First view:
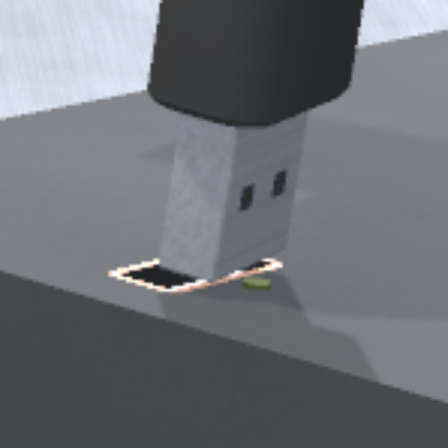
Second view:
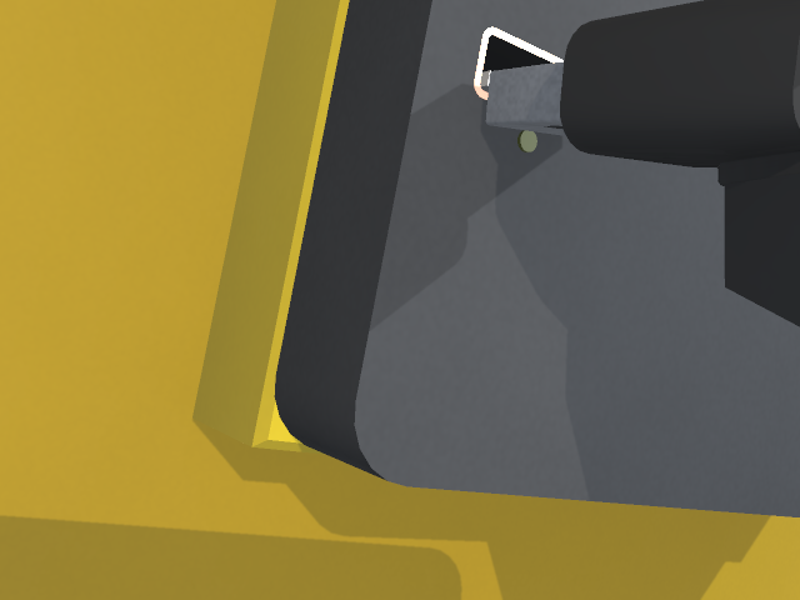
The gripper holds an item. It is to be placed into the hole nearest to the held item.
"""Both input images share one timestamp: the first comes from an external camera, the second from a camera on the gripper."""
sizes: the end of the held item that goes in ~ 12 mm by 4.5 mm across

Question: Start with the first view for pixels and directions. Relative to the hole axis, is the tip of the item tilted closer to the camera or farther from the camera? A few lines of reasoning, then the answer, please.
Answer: Tip at (222,259)
10 mm back along its center line: (244,123)
If it were straight, that would be at (235,120)
The difference has a component of 1.4 px closer to the camera
At about 3.27 px/mm, that's 1.4 / 3.27 = 0.4 mm
Its back end leans asin(0.4 / 10) = 2° that way, so its tip points farther from the camera
Final answer: farther

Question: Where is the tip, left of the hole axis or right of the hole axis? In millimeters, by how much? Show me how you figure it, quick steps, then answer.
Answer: Tip at (222,259), hole at (196,269)
Gap along the axis ≈ 1.4 mm
Pushed straight in, it lands at (220,278)
Its miss has a component of 24.3 px right
Scale that way ≈ 14.13 px/mm
Offset = 24.3 / 14.13 = 1.7 mm
Final answer: 1.7 mm right

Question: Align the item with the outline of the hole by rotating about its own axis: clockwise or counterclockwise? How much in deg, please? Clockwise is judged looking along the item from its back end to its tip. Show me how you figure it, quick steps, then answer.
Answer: Across its tip, its midline runs from (194,250) to (250,267)
Matched to the hole, that would run from (197,249) to (247,268)
So it's rolled about 11° counterclockwise
Final answer: 11 degrees clockwise

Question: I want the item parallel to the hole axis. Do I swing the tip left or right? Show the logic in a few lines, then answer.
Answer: Tip at (222,259)
10 mm back along its center line: (244,123)
If it were straight, that would be at (235,120)
The difference has a component of 8.6 px right
At about 14.33 px/mm, that's 8.6 / 14.33 = 0.6 mm
Its back end leans asin(0.6 / 10) = 3° that way, so its tip points left
Final answer: right

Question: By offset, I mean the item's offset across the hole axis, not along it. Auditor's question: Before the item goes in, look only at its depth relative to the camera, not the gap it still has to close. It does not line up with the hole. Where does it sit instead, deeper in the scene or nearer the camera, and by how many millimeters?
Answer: Nearer the camera, 1.7 mm

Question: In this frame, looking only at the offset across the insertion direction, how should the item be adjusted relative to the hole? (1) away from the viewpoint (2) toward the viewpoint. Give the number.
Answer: 1
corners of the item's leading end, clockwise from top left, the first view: (156,267), (231,234), (286,250), (213,285)
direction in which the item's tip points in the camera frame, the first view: [-0.17, 0.90, 0.41]
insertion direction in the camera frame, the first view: [-0.11, 0.92, 0.37]
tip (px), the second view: (539,106)
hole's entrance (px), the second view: (536,84)
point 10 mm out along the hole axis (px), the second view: (621,66)
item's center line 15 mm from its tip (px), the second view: (675,96)
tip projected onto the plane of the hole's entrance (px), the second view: (528,108)
